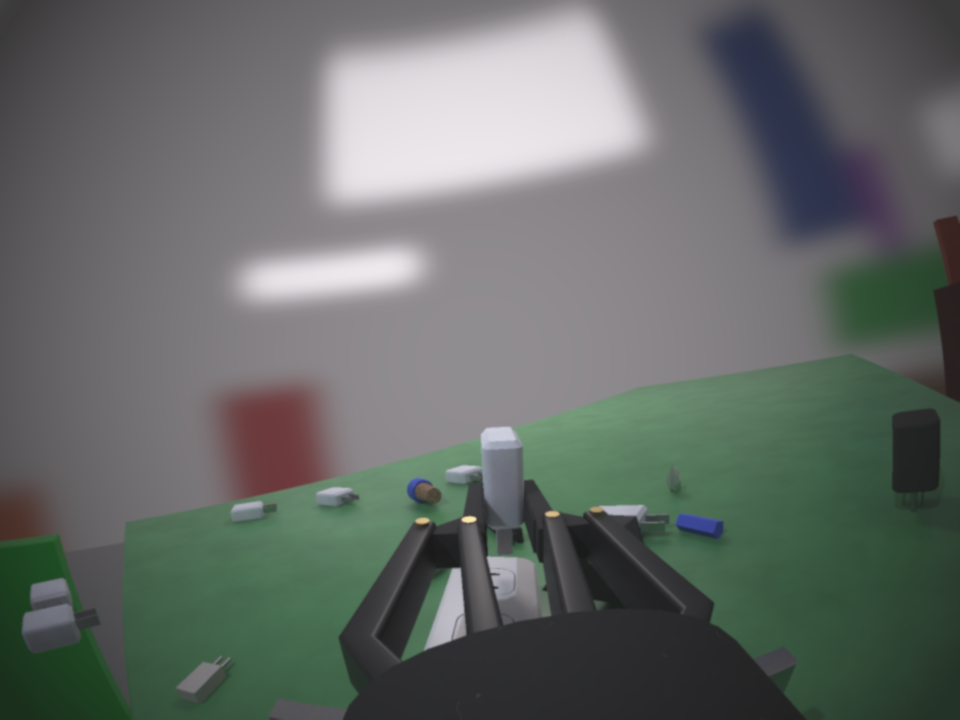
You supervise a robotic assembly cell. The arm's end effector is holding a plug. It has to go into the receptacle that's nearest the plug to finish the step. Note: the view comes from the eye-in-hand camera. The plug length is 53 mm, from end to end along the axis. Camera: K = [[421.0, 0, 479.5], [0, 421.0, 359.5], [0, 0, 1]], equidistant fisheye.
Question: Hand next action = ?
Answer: Swing the plug's back end 3.4 degrees right and 4.7 degrees away from the camera, pivoting on its tip. Turn it 5.7 degrees clockwise, as seen from its back end. Move the plug 5.3 mm left and 8.9 mm towards the camera. Then guide it straight in.
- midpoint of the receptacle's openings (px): [490, 580]
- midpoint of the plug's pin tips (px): [504, 548]
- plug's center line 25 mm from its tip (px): [502, 496]
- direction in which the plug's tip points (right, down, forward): [0.04, 1.00, 0.04]
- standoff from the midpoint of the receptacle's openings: 12.1 mm
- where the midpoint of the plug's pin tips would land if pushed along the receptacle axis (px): [503, 572]
